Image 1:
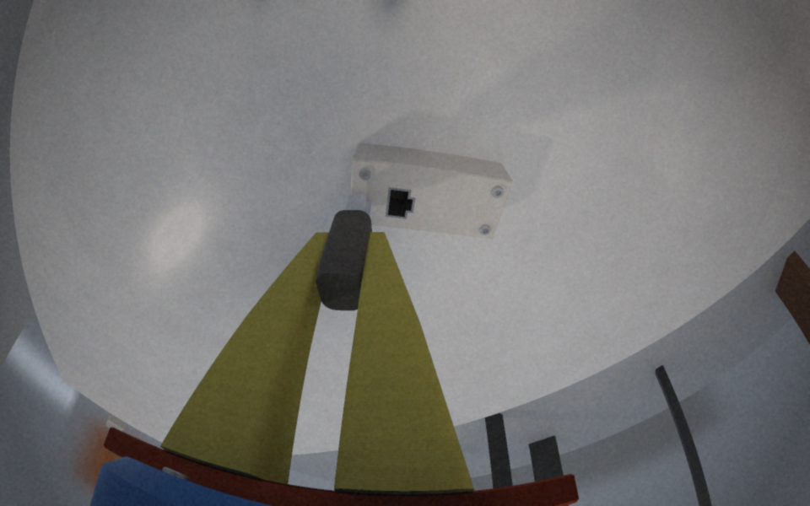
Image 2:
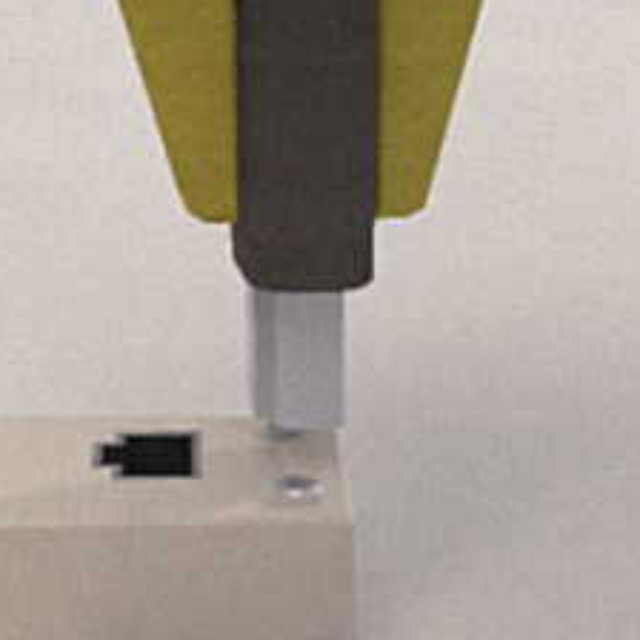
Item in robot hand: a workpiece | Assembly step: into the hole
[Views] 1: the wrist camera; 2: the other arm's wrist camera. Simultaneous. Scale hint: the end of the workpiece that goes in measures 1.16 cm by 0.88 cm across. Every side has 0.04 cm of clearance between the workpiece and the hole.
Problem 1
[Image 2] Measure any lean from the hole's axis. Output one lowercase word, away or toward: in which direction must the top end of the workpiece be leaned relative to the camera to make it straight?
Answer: toward
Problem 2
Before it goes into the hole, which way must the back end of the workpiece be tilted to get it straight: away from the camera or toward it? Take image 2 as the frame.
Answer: The back end must be tilted 2° toward the camera.
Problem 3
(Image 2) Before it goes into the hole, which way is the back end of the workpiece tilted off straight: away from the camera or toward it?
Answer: The back end is tilted 2° away from the camera.
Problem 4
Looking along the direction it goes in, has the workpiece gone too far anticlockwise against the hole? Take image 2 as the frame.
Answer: Yes
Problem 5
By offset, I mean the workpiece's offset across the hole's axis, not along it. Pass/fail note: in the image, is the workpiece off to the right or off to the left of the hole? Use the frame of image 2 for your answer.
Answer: Off to the right
